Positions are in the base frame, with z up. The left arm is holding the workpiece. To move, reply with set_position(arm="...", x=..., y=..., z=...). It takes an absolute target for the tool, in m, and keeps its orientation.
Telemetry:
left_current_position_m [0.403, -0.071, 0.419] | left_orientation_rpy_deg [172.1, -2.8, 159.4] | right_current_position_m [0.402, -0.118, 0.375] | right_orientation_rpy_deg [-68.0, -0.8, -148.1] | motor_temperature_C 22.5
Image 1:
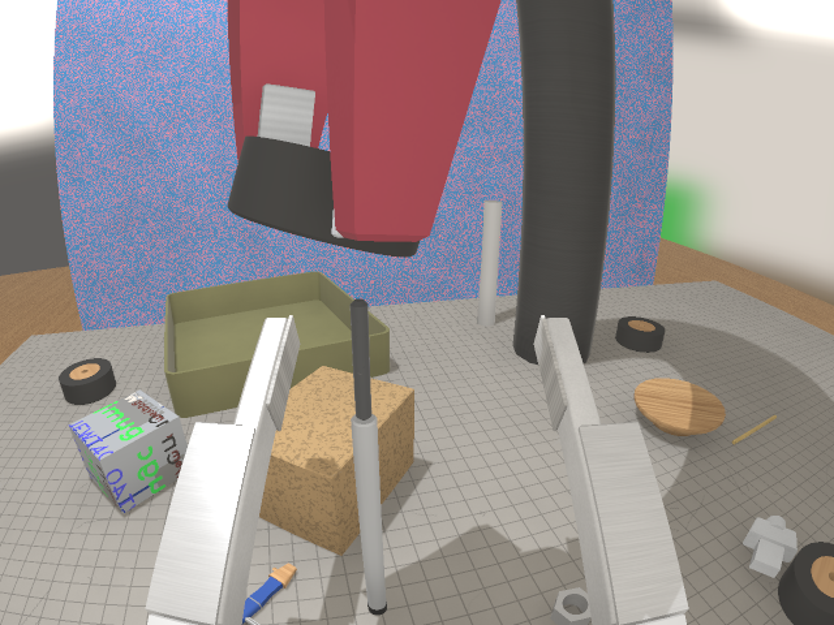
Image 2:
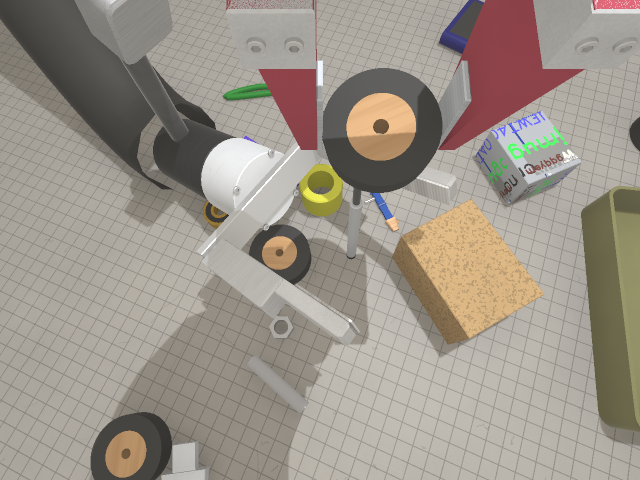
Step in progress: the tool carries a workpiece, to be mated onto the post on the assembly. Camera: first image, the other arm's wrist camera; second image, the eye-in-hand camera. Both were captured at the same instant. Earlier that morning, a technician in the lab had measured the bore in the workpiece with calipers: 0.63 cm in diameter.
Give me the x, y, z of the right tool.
[0.402, -0.118, 0.375]
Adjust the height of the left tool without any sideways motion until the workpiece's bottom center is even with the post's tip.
set_position(arm="left", x=0.403, y=-0.071, z=0.402)
